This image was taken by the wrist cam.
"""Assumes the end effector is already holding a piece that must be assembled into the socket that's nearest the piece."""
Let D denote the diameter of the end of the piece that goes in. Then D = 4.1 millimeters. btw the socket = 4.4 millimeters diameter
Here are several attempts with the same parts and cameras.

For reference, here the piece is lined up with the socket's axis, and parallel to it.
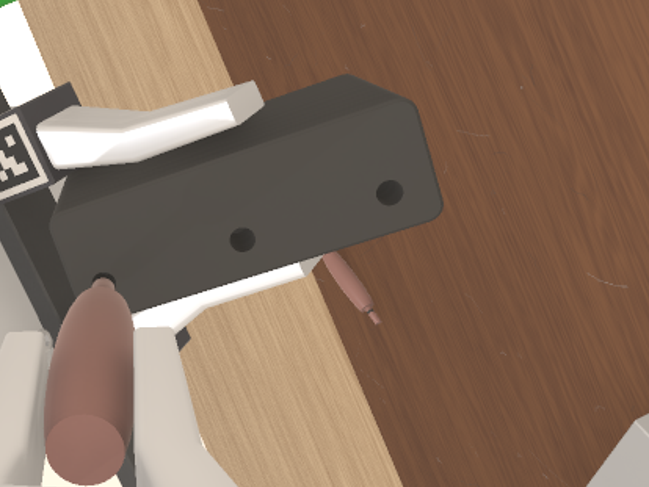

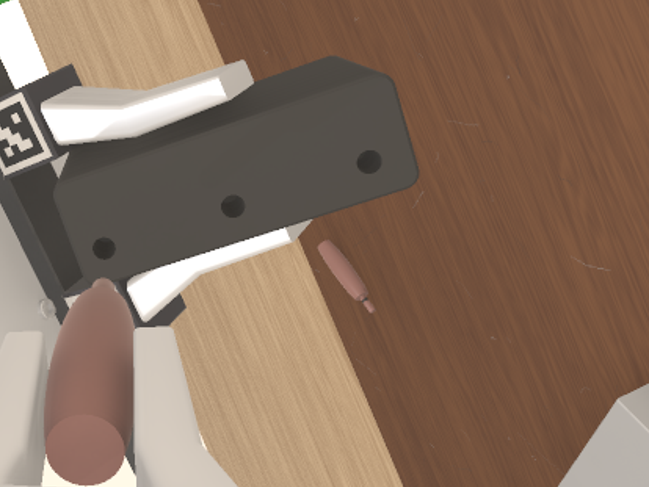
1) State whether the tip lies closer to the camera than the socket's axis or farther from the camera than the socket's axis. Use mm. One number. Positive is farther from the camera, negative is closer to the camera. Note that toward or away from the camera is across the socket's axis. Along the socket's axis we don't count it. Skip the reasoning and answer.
2.7
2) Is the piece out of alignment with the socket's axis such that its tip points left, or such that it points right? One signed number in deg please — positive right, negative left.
0
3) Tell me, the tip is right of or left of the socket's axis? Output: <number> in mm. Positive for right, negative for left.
0.7
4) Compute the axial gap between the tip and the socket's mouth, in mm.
15.0 mm

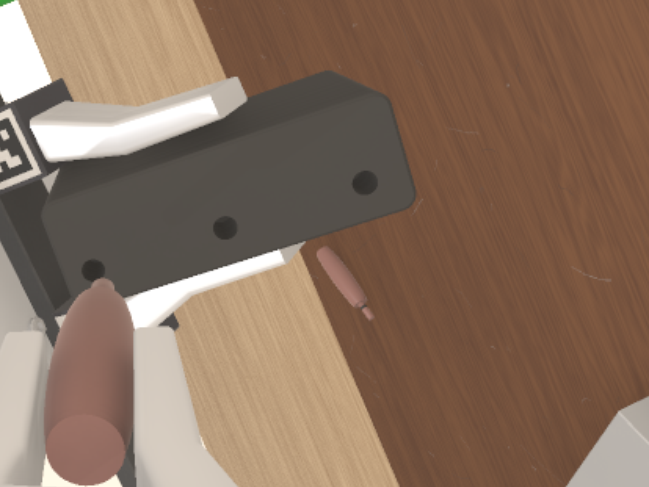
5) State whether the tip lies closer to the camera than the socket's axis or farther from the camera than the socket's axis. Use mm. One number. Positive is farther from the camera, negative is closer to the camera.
-0.2
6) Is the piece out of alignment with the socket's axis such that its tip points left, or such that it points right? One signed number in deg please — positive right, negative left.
0
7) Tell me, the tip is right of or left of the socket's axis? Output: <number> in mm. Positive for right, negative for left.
2.1
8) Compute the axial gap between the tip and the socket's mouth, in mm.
9.8 mm

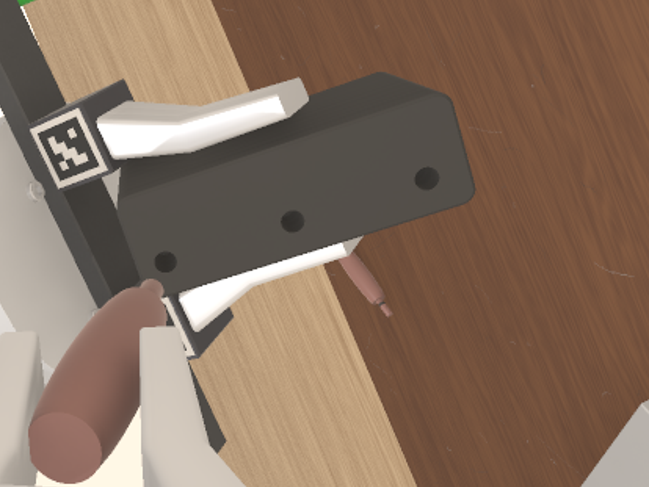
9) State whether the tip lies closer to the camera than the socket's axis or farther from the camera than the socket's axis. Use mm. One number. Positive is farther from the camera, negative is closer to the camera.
-1.8
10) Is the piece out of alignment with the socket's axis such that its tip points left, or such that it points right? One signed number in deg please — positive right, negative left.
11
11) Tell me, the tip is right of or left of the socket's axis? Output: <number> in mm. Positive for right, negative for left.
-2.8
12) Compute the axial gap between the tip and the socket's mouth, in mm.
20.4 mm

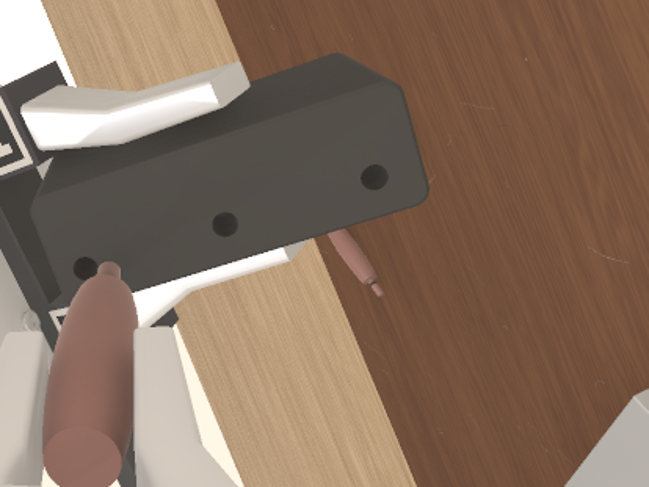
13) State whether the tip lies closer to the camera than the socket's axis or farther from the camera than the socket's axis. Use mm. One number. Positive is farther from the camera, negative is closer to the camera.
-0.8
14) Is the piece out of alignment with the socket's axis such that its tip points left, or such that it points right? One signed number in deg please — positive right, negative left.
0
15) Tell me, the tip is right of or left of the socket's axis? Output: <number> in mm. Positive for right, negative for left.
4.1
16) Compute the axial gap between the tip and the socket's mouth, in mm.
1.7 mm

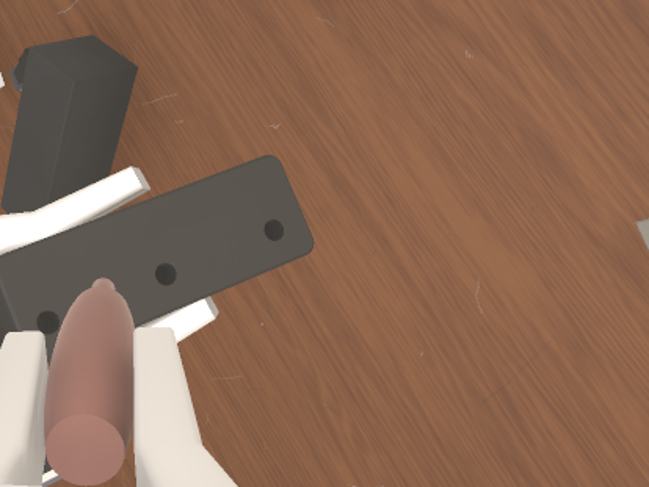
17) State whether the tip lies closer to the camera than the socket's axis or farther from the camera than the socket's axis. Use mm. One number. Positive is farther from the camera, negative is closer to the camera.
8.1
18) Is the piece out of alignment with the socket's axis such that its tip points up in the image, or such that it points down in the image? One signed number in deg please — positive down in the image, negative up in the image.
-18
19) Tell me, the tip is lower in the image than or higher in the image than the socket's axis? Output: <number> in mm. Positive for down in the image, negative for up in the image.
-2.6
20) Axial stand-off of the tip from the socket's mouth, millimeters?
Hard to tell when looking along the axis: roughly 4 to 21 mm. A side view would help.

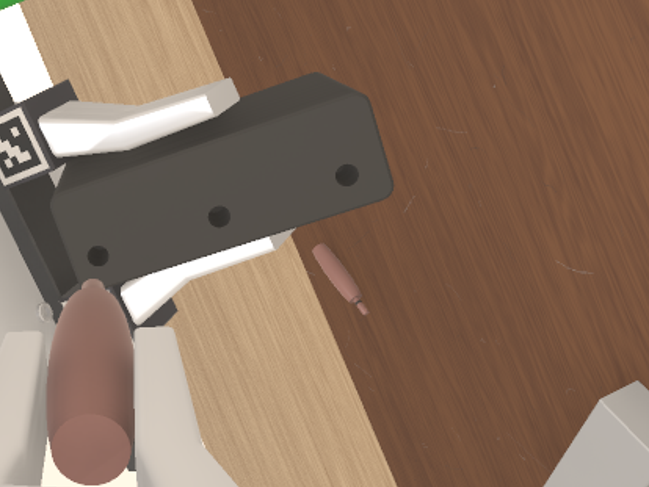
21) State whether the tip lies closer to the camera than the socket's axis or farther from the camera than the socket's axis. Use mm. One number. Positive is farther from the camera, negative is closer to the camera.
-1.5
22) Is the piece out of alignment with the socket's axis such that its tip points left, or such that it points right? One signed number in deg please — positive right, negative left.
-3
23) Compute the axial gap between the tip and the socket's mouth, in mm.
24.2 mm

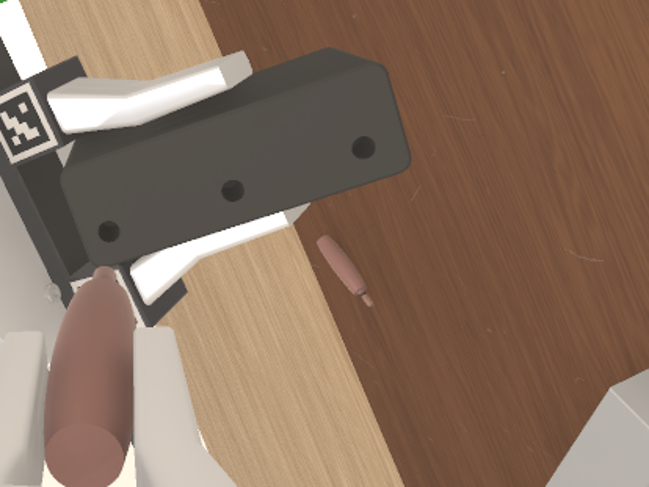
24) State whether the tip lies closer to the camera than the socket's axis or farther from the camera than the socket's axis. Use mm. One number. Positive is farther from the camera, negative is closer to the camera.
1.7
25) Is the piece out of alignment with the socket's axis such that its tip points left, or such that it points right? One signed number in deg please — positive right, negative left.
0
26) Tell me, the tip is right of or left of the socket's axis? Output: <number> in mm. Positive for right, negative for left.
0.2
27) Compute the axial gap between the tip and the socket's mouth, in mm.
22.3 mm
